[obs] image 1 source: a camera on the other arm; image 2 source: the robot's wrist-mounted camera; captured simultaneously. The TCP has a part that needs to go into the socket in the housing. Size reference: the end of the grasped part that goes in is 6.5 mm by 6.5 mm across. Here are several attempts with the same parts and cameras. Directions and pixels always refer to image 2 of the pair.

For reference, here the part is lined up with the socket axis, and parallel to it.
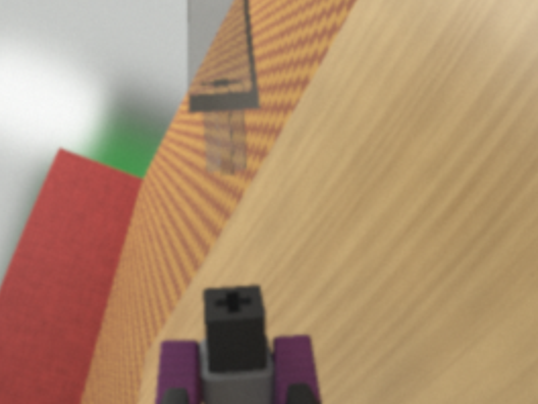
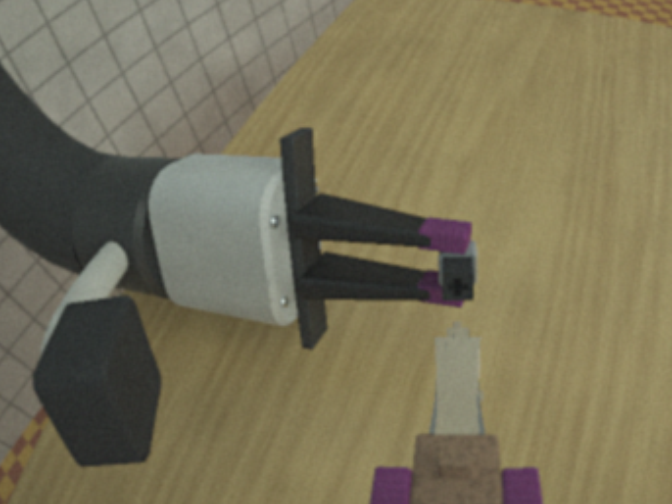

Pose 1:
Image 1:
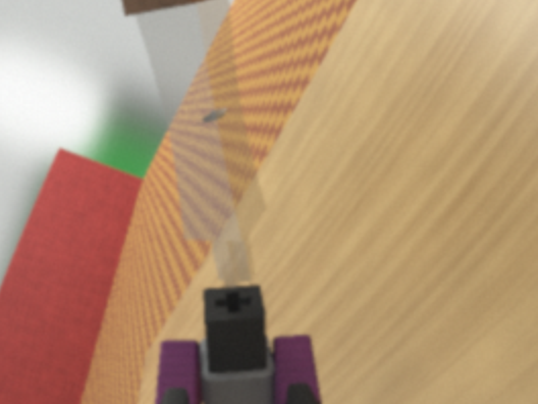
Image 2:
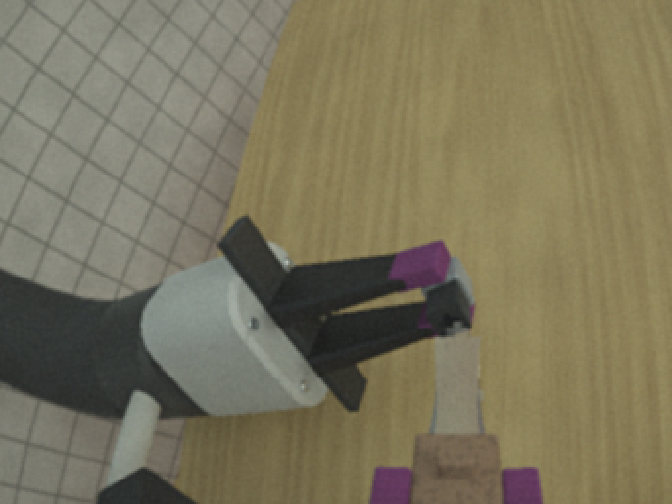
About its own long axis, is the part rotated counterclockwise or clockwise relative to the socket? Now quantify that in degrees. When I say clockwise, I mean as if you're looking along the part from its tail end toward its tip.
25.4 degrees clockwise
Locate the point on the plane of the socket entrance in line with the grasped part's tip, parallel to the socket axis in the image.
x=457, y=321

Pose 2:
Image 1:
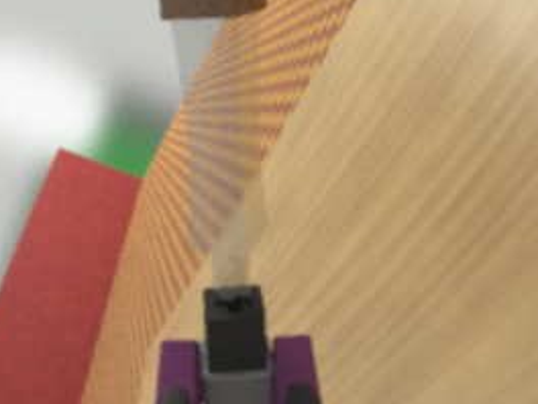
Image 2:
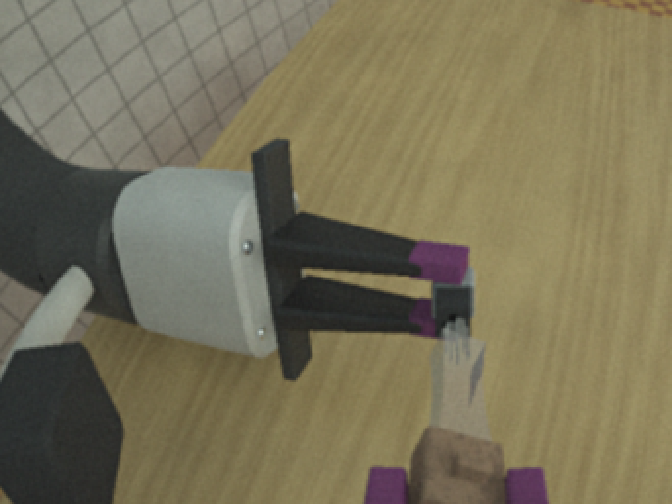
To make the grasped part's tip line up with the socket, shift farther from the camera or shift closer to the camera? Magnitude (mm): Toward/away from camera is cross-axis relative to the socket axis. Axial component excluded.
0.0 mm
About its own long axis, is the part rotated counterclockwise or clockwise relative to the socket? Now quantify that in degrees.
21.4 degrees clockwise
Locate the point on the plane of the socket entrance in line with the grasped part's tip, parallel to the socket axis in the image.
x=457, y=323

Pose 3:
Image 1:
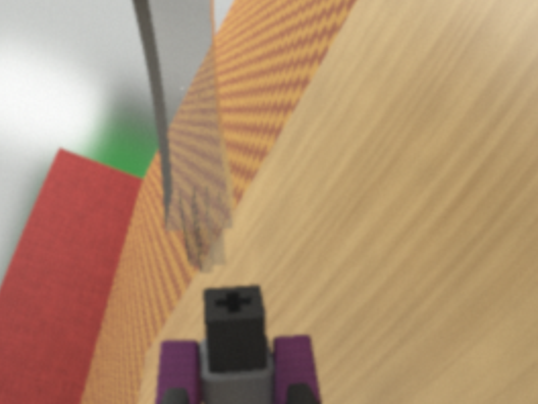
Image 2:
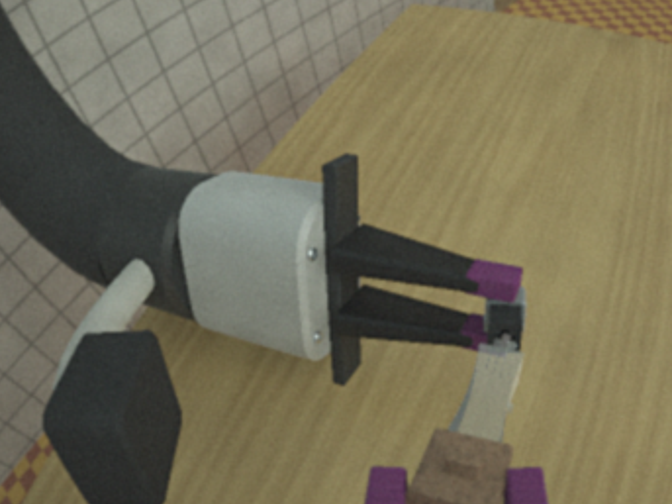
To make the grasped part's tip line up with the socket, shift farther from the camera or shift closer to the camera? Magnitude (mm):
4.2 mm farther
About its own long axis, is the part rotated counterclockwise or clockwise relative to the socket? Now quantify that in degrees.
4.3 degrees clockwise
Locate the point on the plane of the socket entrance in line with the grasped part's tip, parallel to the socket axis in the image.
x=505, y=327
